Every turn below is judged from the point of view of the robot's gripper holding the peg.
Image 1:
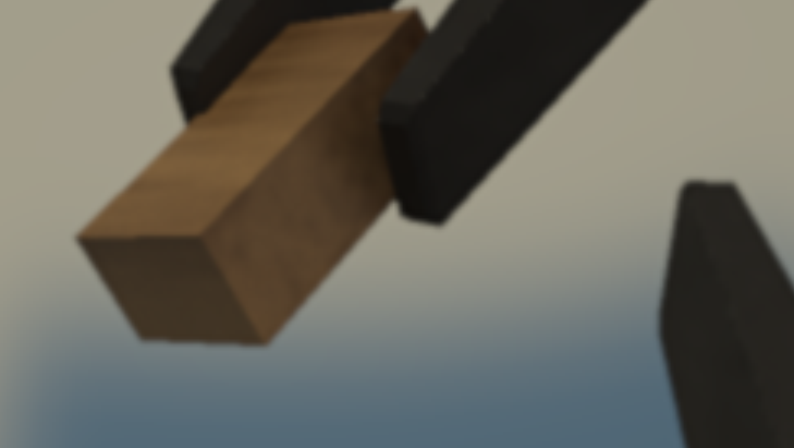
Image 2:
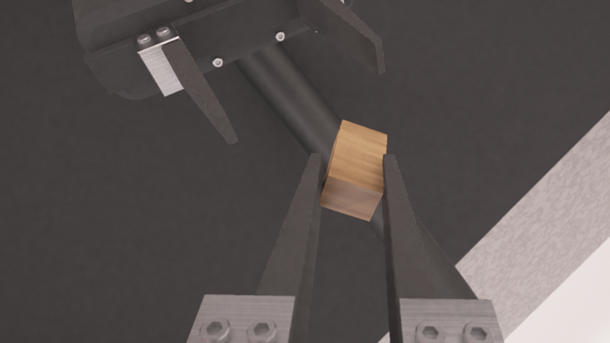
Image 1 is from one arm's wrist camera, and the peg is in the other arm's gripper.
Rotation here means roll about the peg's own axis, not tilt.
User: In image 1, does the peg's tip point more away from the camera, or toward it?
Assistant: Toward
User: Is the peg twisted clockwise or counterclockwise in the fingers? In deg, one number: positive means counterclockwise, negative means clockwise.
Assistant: -18
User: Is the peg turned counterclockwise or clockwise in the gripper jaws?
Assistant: Clockwise
